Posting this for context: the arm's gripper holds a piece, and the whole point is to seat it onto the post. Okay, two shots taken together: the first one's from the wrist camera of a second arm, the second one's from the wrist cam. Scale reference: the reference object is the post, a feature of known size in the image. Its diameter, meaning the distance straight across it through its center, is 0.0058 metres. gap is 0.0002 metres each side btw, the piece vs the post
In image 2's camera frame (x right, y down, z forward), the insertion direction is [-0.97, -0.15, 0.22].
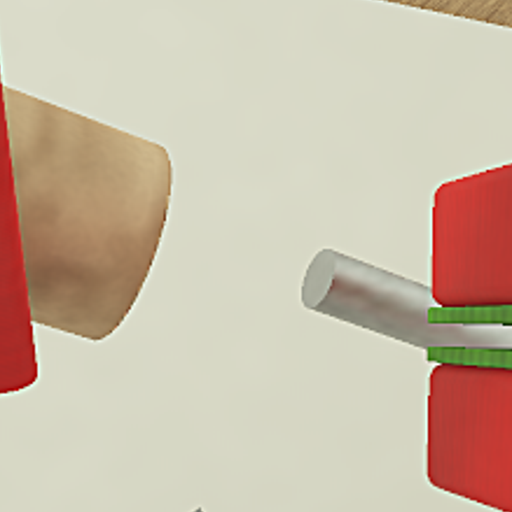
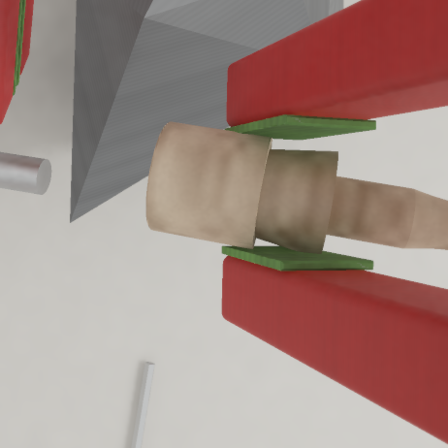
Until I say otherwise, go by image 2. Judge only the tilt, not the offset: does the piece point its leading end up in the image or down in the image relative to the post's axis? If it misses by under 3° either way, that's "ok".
ok
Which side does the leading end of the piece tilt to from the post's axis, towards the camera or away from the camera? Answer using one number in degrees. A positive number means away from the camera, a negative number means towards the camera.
-1
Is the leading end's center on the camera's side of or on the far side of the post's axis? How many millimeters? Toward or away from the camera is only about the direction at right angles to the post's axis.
far side, 1.5 mm
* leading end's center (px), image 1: (128, 243)
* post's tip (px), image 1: (318, 278)
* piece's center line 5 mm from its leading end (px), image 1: (71, 223)
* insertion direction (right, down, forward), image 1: [0.85, 0.30, 0.44]
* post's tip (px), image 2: (44, 177)
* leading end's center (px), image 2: (160, 175)
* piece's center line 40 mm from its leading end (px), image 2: (429, 222)
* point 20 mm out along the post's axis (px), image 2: (164, 196)
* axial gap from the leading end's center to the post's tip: 18.5 mm
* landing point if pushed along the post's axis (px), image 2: (50, 158)
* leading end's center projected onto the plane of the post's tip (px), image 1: (317, 309)
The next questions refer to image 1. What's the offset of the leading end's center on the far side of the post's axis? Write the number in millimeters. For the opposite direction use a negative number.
-2.0
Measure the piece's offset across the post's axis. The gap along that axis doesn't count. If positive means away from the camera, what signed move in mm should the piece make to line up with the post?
+2.0 mm
